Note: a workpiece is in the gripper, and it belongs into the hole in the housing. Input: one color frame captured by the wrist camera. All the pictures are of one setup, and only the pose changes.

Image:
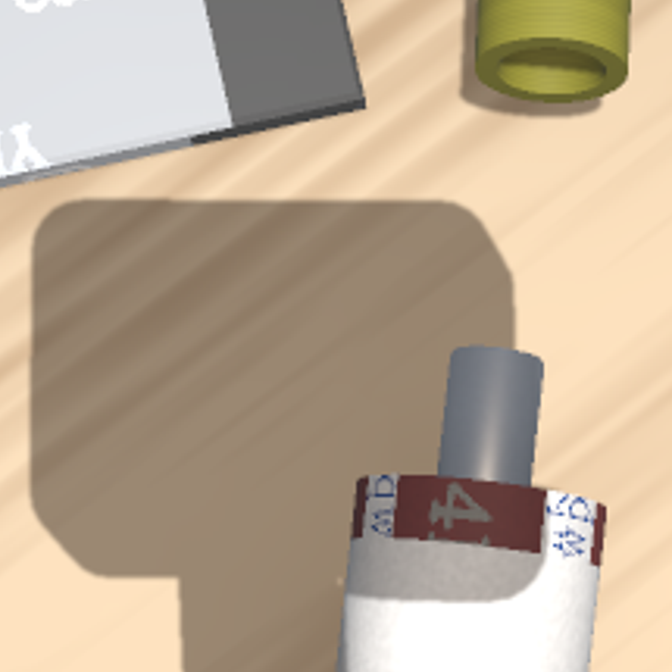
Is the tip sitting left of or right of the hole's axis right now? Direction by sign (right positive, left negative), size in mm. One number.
-3.9

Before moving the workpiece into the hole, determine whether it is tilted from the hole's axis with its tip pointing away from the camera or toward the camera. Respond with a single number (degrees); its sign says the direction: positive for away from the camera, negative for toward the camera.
-4

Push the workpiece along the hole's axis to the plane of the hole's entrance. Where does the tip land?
(510, 69)

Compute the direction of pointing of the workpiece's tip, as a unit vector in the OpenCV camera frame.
[0.11, -0.99, -0.01]

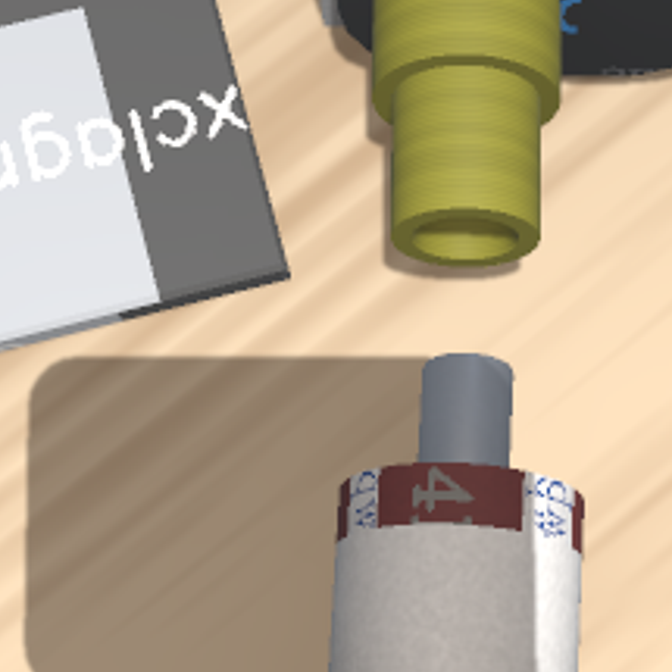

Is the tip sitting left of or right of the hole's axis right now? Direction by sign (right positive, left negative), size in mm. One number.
0.3

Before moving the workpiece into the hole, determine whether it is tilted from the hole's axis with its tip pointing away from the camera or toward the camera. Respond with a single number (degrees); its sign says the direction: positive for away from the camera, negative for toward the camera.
1

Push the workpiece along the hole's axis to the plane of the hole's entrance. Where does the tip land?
(468, 246)

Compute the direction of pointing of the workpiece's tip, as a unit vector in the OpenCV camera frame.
[0.04, -0.99, 0.16]

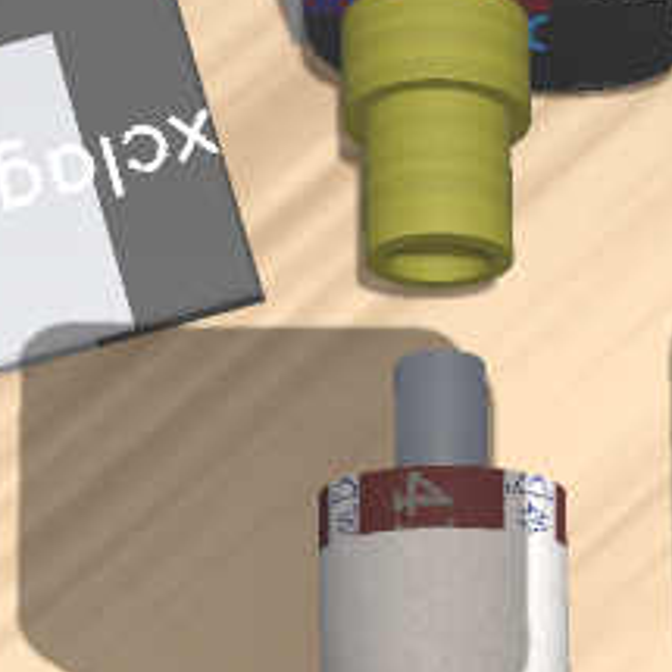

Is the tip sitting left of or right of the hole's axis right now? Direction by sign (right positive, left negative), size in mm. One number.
0.0

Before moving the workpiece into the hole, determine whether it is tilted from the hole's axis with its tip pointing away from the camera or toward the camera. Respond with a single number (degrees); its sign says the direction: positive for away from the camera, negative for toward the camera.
0

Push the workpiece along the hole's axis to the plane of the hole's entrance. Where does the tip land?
(438, 261)

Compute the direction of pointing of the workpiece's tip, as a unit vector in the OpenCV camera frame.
[-0.02, -0.99, 0.12]

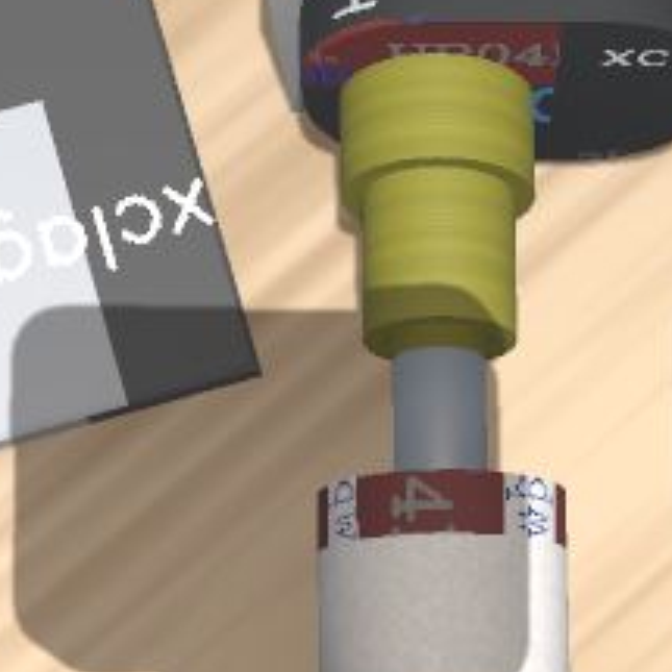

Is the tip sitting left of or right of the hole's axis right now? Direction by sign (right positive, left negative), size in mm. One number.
-0.2

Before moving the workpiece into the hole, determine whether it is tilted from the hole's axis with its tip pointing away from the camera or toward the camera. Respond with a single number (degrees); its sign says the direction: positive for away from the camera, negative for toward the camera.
-3

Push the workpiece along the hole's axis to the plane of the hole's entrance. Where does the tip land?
(438, 349)

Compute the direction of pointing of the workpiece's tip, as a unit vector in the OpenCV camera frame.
[-0.02, -1.00, 0.07]

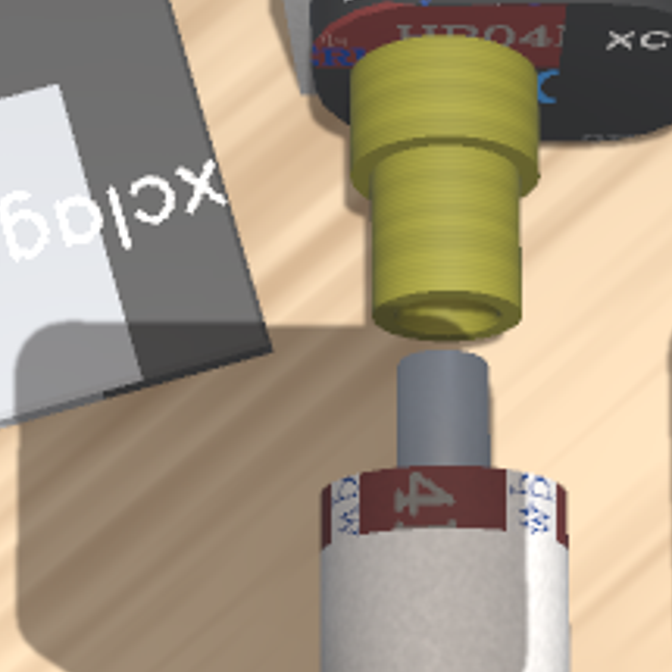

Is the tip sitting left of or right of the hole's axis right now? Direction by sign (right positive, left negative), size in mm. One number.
-0.5

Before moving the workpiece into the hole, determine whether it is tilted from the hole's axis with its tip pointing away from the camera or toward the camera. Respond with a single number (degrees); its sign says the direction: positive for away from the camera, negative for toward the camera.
0

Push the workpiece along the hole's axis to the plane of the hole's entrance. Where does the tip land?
(442, 317)

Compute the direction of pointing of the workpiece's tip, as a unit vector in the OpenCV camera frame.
[-0.01, -0.99, 0.12]

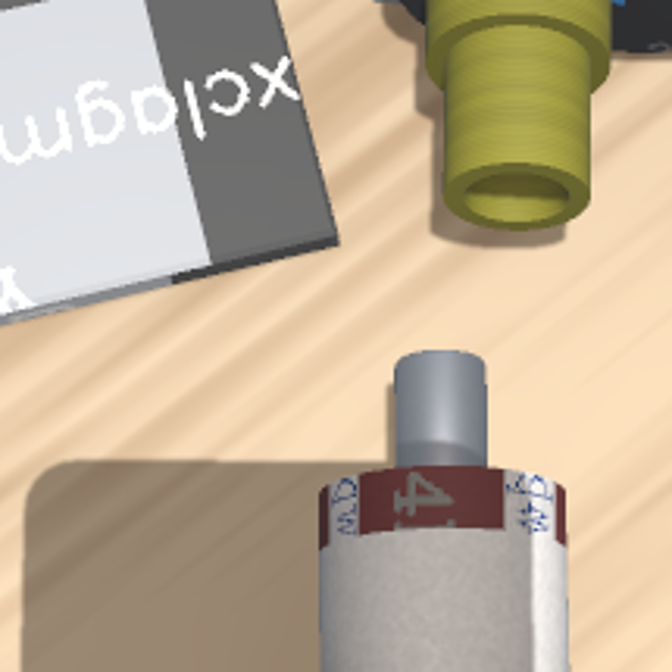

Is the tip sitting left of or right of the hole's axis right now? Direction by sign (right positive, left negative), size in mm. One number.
-7.2

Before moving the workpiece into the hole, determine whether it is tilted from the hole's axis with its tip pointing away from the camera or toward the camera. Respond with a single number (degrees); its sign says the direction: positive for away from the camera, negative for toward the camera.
-3

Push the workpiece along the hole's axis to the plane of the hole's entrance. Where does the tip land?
(443, 195)

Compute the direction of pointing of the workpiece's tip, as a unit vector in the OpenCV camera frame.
[-0.02, -0.99, 0.12]

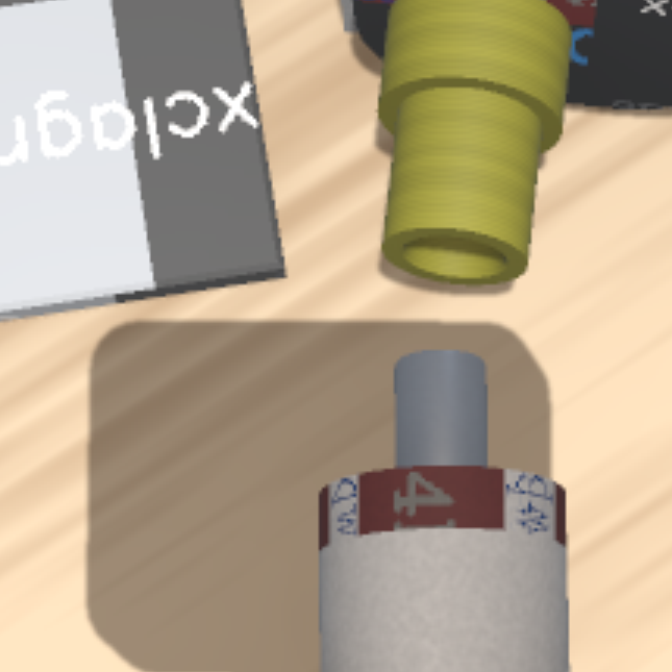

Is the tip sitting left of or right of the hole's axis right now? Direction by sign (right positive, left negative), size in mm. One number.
-0.3

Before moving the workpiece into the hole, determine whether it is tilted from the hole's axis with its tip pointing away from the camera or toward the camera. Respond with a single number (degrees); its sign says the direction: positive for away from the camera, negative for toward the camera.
0

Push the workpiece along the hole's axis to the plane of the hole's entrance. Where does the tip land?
(453, 248)

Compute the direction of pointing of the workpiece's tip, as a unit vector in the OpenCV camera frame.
[-0.02, -0.99, 0.12]

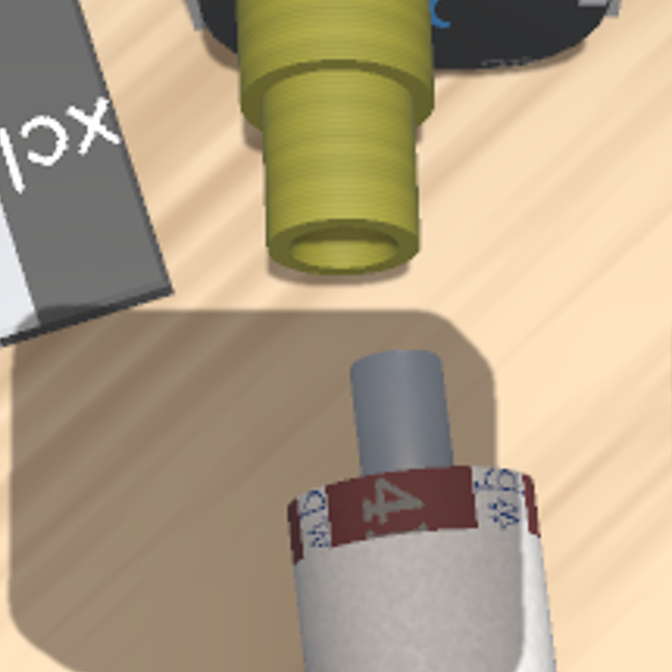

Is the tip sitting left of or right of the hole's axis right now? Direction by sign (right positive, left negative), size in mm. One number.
4.4

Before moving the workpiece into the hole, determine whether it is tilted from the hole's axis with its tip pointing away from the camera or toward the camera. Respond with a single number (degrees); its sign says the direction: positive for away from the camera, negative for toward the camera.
-1

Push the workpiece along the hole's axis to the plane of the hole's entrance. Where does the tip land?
(390, 257)

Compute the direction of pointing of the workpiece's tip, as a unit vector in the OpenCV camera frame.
[-0.12, -0.99, 0.09]
